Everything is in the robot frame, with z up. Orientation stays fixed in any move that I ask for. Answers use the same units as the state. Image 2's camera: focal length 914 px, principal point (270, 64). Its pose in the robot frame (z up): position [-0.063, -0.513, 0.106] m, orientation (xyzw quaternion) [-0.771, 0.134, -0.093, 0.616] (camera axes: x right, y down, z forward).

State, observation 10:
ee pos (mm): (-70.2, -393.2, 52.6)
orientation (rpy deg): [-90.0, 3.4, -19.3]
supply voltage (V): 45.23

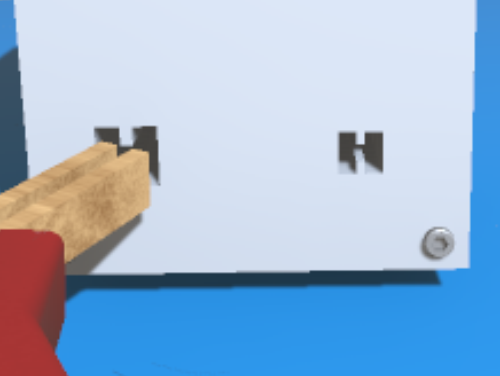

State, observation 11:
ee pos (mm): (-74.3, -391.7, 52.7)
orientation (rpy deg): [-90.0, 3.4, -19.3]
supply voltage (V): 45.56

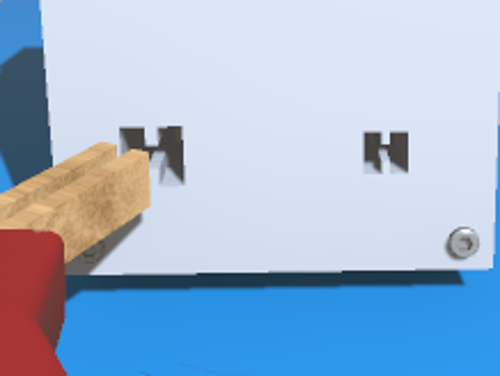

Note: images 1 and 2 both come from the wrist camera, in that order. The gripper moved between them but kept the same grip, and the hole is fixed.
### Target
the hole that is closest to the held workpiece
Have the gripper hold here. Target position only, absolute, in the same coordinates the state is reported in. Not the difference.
(-74.3, -391.7, 52.7)
